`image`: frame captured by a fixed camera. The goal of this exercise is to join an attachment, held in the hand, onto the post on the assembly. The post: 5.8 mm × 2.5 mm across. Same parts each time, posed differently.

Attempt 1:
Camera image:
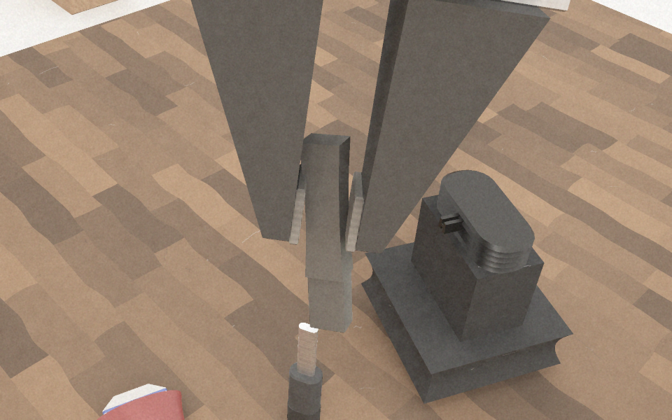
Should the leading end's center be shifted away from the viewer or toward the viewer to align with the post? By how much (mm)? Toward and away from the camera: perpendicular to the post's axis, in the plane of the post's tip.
away, 2.0 mm
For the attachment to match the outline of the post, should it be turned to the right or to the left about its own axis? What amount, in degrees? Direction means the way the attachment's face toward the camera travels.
0°

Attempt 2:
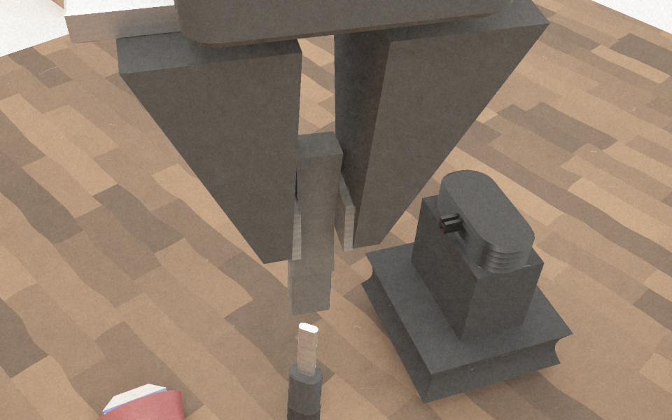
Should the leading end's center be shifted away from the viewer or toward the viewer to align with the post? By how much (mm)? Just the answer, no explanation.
away, 1.4 mm
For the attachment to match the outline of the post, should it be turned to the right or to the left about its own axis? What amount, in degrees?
left, 34°

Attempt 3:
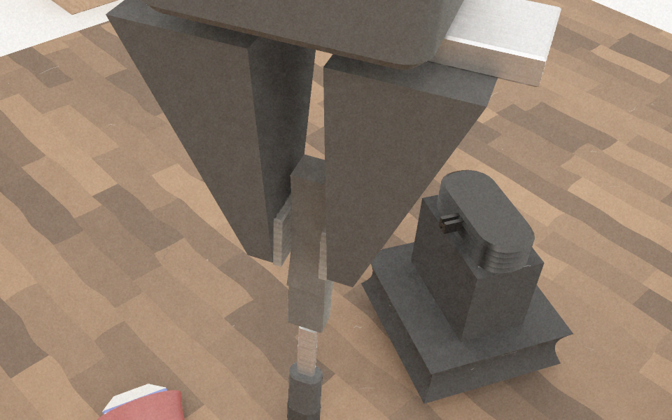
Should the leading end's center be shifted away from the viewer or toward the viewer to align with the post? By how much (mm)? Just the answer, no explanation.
0.0 mm
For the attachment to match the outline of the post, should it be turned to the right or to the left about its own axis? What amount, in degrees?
0°

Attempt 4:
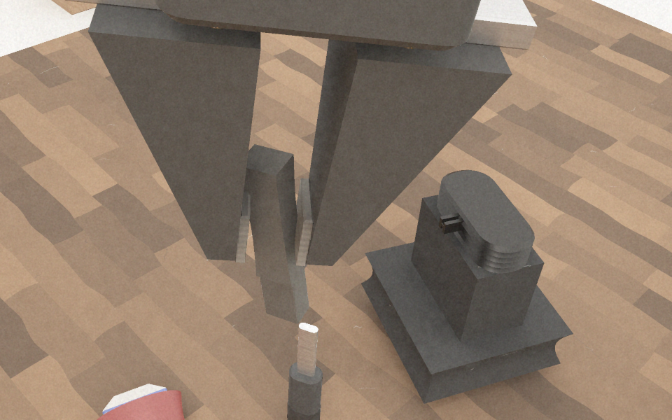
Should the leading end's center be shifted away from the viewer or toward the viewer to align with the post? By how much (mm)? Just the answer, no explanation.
toward, 1.9 mm
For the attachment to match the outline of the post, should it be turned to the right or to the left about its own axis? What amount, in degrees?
right, 6°

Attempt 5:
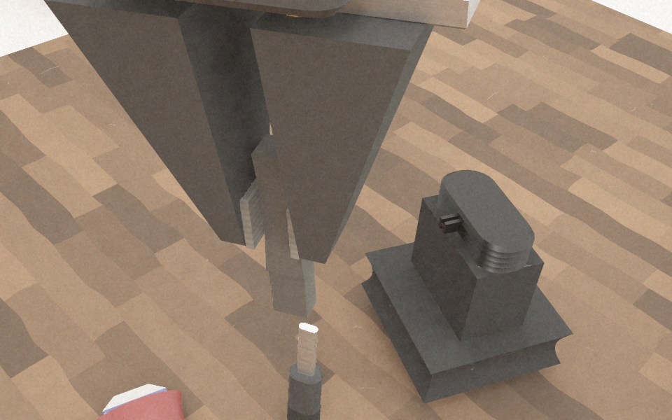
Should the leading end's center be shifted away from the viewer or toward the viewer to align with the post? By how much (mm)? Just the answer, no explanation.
toward, 1.4 mm
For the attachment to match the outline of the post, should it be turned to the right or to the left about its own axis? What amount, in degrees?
0°

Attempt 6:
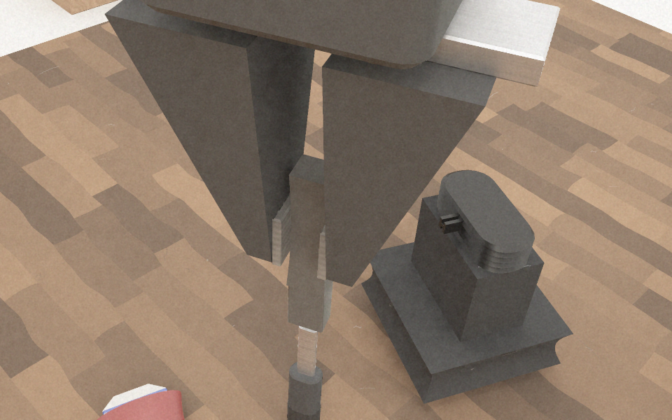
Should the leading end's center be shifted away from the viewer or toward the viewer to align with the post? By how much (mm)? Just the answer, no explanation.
0.0 mm
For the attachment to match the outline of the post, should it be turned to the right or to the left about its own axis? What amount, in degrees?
0°

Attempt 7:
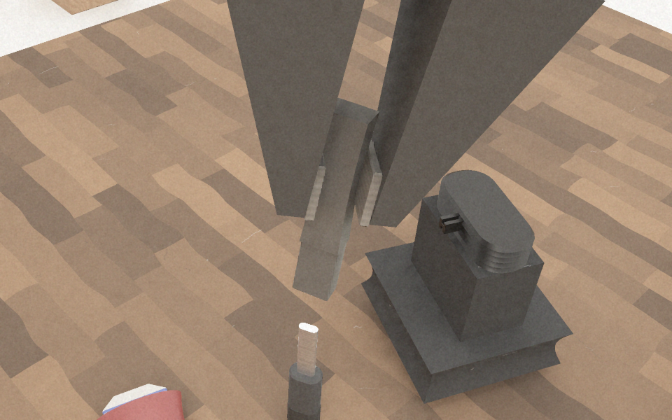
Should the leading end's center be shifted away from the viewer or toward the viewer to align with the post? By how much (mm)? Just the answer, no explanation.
toward, 1.1 mm
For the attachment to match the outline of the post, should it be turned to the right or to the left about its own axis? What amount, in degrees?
right, 2°

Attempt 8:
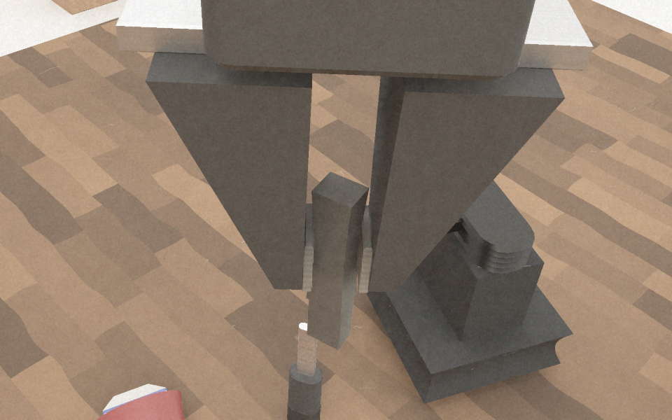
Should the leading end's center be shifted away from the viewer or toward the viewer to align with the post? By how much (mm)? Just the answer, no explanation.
away, 2.0 mm
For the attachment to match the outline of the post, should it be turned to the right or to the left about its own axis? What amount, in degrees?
right, 10°
